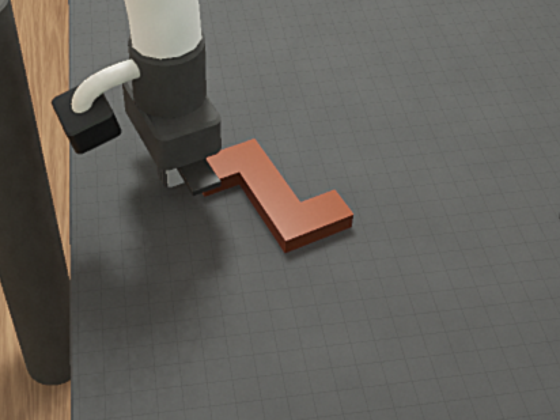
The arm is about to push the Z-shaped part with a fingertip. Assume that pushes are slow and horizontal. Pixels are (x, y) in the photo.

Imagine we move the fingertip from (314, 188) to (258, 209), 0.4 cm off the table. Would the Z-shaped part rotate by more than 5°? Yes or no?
Yes
